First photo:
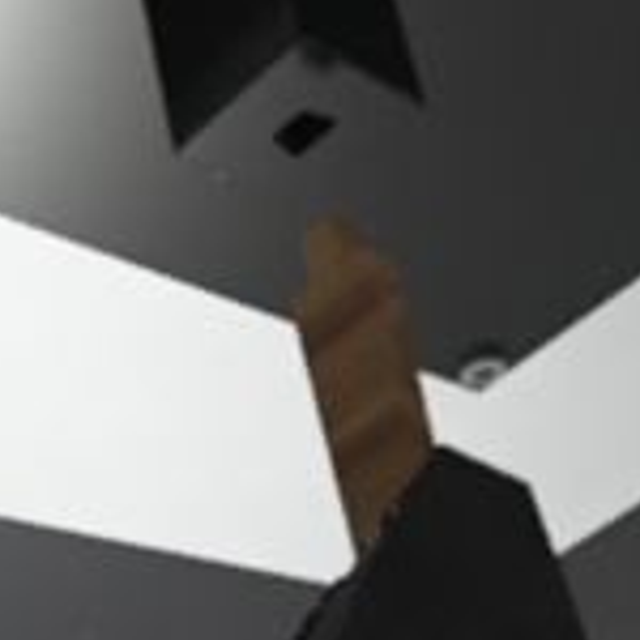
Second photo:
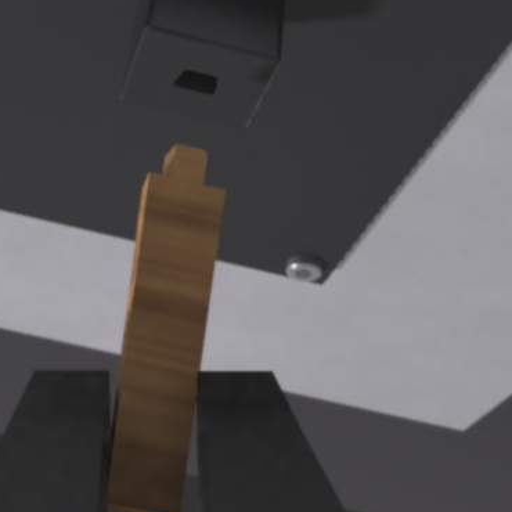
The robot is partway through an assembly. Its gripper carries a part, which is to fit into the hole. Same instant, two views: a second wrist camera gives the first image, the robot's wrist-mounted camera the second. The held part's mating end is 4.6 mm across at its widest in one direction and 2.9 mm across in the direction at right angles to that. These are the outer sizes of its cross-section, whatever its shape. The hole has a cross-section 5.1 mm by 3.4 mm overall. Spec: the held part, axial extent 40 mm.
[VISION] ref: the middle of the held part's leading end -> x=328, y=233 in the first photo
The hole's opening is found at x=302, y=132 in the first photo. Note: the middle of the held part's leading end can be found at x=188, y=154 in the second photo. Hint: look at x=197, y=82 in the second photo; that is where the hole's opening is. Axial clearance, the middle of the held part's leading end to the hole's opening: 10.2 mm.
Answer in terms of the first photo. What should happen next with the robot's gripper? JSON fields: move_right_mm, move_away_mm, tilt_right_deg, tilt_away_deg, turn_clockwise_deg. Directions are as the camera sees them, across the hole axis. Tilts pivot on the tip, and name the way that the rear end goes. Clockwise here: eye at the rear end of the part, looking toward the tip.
{"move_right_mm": 0.0, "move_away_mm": 0.0, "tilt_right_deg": 0, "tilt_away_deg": 0, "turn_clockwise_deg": 0}
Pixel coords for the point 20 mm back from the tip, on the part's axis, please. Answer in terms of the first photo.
x=382, y=453
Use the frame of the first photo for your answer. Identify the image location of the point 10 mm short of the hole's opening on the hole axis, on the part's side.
x=327, y=231
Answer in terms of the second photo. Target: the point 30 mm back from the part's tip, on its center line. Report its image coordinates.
x=153, y=411
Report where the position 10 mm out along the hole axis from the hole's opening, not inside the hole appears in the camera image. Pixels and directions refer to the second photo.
x=188, y=152
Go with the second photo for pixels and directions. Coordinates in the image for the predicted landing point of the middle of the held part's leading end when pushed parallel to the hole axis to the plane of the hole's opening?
x=197, y=82
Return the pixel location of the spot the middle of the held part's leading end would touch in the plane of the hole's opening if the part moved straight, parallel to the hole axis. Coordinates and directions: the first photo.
x=303, y=132
